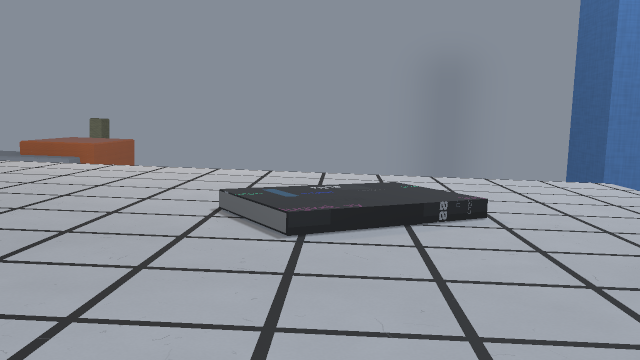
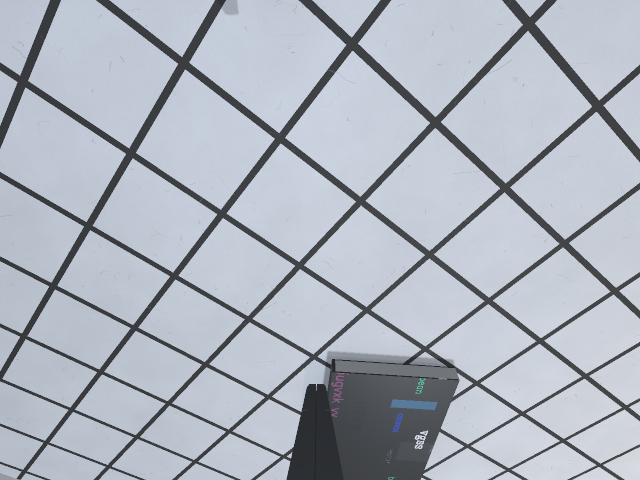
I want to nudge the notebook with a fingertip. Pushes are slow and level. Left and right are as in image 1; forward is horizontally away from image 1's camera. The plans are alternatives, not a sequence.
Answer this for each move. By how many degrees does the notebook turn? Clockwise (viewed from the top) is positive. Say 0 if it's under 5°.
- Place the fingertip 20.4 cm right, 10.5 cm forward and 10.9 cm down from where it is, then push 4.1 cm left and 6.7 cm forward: -25
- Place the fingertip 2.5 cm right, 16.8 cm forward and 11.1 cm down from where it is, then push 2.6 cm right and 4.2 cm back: -13
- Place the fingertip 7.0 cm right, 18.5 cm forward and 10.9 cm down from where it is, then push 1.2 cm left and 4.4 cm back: -11
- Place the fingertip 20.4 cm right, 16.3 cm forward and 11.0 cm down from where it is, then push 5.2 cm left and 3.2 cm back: 14
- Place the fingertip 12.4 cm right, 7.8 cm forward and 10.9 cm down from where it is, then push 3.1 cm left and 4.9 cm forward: 23
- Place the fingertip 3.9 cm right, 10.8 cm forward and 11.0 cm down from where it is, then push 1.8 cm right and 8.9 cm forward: 29
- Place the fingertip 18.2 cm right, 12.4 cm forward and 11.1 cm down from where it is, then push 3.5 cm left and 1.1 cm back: 0
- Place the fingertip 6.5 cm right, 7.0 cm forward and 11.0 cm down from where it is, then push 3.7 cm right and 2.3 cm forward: -11
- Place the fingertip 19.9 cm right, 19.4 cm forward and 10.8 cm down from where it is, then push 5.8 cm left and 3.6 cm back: 0
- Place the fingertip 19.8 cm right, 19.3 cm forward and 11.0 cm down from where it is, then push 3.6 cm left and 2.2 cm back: 0
